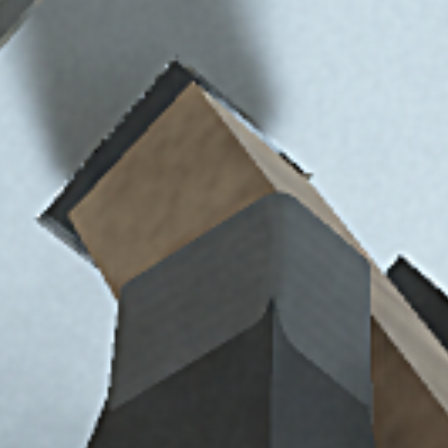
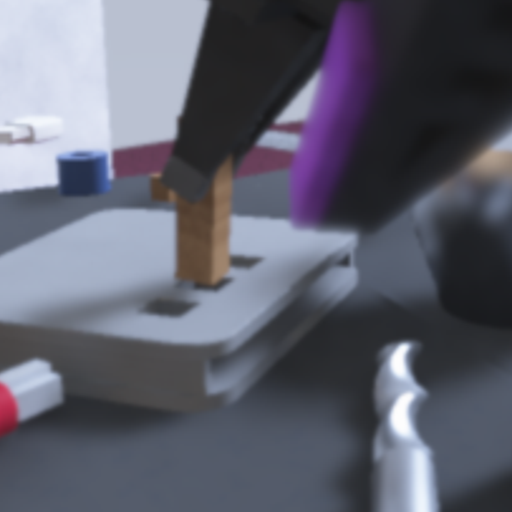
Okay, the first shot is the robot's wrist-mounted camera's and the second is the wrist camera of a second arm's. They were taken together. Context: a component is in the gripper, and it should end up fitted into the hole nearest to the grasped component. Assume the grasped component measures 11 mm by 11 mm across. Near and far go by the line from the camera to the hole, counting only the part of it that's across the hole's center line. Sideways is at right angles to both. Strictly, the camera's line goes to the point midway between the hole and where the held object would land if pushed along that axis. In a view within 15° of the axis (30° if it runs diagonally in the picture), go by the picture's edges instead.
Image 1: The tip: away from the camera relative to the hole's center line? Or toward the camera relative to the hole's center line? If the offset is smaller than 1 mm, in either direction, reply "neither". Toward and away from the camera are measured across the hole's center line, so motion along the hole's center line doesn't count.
neither
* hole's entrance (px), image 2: [204, 282]
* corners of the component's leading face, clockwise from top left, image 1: [193, 80], [312, 184], [191, 313], [68, 214]
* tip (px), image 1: [192, 199]
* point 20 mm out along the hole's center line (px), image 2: [201, 210]
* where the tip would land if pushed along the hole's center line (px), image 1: [179, 186]
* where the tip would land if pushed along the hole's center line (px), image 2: [202, 283]
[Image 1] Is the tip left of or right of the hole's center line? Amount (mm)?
right, 0.5 mm
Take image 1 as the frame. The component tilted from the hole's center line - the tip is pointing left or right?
right
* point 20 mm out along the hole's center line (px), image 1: [307, 330]
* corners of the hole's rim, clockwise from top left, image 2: [173, 287], [193, 274], [235, 278], [216, 291]
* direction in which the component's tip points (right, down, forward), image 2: [0.00, 0.89, 0.46]
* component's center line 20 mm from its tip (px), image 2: [203, 204]
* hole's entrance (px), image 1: [177, 196]
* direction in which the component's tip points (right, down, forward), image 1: [-0.34, -0.31, 0.89]
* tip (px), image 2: [202, 275]
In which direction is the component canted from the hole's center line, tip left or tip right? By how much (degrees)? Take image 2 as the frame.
left, 3°
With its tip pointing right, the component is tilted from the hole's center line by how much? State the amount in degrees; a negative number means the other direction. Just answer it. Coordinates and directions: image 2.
-3
